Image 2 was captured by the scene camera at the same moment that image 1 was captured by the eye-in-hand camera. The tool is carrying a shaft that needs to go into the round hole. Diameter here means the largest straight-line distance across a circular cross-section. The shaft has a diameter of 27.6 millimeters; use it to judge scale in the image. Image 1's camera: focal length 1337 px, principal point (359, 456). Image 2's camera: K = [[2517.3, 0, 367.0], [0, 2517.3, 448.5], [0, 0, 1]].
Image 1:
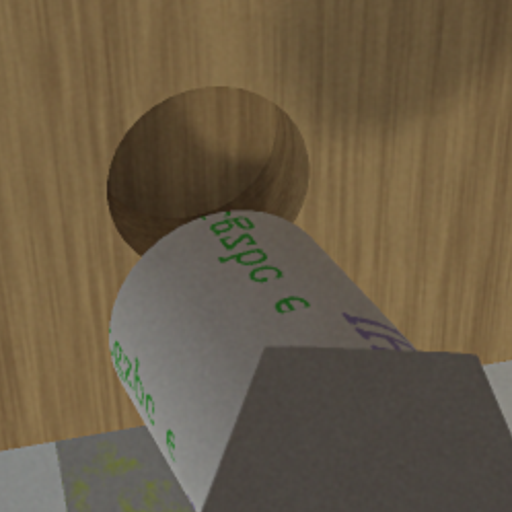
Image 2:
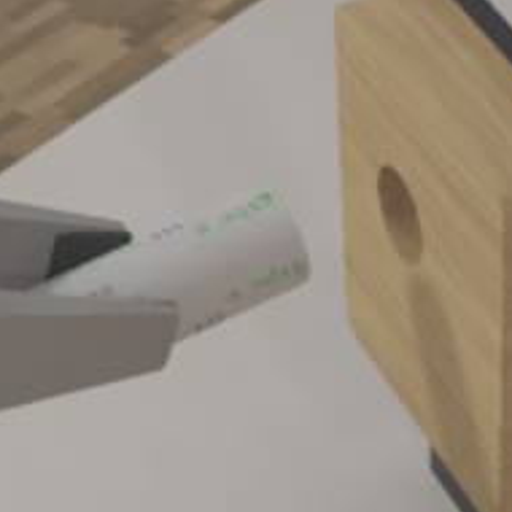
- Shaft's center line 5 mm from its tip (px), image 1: (241, 342)
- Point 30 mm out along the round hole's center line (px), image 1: (272, 304)

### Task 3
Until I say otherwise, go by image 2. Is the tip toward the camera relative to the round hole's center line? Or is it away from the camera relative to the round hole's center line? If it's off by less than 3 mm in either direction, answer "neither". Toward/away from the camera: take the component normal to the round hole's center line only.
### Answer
Toward

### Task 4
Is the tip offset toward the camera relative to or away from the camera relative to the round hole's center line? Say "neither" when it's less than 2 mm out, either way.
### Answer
Toward
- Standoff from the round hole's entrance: 32.9 mm
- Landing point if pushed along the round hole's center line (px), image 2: (400, 198)
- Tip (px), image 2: (284, 233)
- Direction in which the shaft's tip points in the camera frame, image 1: [-0.42, -0.54, 0.73]
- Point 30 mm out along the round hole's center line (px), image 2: (294, 248)
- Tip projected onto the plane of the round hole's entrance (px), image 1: (164, 187)
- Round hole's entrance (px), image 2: (399, 216)
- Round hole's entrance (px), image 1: (210, 184)
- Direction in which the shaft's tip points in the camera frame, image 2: [0.87, -0.42, 0.27]

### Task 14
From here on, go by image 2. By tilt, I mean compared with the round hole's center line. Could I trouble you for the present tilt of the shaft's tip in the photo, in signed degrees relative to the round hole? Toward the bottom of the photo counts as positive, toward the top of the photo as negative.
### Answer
-7°
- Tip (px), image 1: (226, 322)
